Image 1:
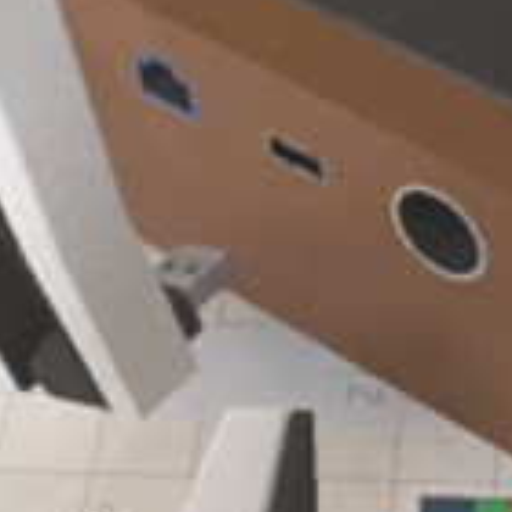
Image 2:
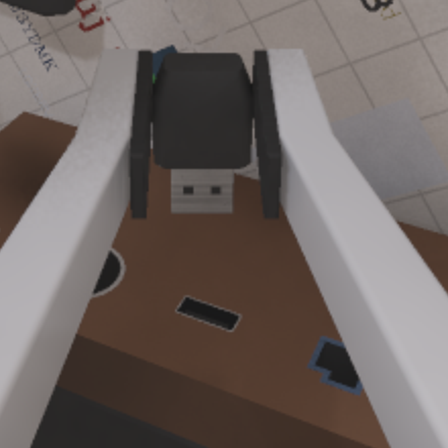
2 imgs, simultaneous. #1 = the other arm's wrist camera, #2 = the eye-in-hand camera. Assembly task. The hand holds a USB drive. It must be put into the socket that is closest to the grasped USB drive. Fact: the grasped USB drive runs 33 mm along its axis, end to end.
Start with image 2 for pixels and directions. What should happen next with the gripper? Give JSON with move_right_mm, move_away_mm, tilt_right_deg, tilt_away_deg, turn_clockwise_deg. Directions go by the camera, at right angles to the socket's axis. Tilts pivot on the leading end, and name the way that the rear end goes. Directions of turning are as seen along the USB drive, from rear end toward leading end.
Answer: {"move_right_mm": 2.4, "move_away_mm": -2.3, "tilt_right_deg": 2, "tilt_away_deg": 1, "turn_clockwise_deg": 25}
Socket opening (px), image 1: (296, 157)
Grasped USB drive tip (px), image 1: (210, 258)
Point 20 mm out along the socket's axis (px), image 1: (215, 226)
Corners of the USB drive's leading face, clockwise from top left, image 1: (180, 243), (229, 249), (241, 272), (192, 266)
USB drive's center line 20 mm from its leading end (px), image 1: (123, 334)
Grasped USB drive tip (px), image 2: (201, 206)
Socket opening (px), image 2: (208, 313)
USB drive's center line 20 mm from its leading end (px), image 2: (202, 120)
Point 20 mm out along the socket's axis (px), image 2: (212, 234)
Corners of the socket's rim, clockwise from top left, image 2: (186, 296), (240, 316), (231, 331), (176, 311)
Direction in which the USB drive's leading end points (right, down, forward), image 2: [0.00, 0.90, 0.43]
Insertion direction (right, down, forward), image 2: [-0.04, 0.91, 0.42]
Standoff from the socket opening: 24.8 mm
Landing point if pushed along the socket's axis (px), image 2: (196, 304)
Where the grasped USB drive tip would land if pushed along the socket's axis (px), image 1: (311, 170)
